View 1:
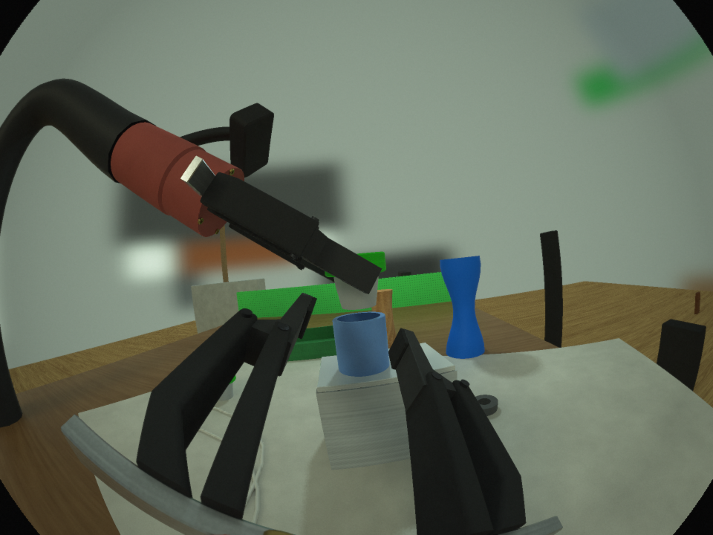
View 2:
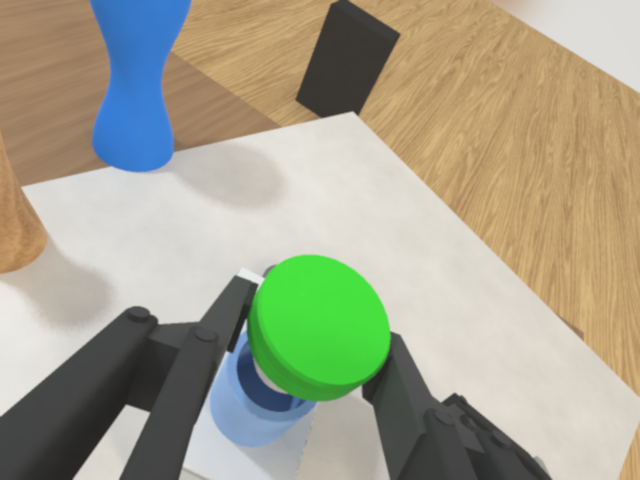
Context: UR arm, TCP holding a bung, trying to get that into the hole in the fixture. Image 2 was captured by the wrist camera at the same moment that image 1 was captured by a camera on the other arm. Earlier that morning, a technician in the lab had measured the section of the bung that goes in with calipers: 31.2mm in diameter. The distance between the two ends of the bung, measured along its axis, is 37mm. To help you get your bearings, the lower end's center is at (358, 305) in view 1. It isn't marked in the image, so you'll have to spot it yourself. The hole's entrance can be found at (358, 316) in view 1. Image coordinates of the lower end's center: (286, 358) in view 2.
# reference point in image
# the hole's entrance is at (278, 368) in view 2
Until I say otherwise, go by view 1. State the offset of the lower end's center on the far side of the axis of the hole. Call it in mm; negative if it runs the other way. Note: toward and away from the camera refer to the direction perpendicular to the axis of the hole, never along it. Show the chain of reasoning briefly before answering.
View 1: lower end at (358, 305), hole at (358, 316)
View 2: lower end at (286, 358), hole at (278, 368)
Let g be the gap along the axis, d the offset away from view 1's camera, and s the offset to the right in view 1
s ≈ 1.0 mm
In view 1 it looks 7.8 mm out along the axis: 0.98 g + 0.18 d = 7.8
In view 2 it looks 0.3 mm across the axis (right is positive): -0.98 d - 0.18 s = 0.3
Solving: g = 8.0 mm, d = -0.5 mm
Answer: -0.5
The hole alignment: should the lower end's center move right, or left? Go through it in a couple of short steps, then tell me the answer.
Lower end at (358, 305), hole at (358, 316)
Gap along the axis ≈ 8.0 mm
Pushed straight in, it lands at (360, 316)
Its miss has a component of 1.4 px right
Scale that way ≈ 1.38 px/mm
Offset = 1.4 / 1.38 = 1.0 mm
Answer: left
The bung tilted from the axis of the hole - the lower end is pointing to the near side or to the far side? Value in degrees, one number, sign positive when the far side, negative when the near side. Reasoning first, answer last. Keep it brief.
If it were straight, the bung would be seen about 82° from end-on
It's seen about 79° from end-on
Its top leans 82 - 79 = 3° to the near side, so its lower end points to the far side
Answer: 3
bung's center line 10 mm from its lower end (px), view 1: (357, 292)
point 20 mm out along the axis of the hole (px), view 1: (355, 289)
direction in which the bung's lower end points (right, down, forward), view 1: [0.10, 0.99, 0.04]
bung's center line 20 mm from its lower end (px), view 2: (307, 336)
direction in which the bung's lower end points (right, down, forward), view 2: [-0.39, 0.58, 0.72]
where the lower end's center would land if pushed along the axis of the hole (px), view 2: (280, 366)
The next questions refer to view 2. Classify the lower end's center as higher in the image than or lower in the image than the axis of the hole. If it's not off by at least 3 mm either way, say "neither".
neither
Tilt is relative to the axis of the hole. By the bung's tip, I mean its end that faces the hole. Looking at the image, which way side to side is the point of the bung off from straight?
Left
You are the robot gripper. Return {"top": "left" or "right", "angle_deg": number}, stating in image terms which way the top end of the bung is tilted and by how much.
{"top": "right", "angle_deg": 3}
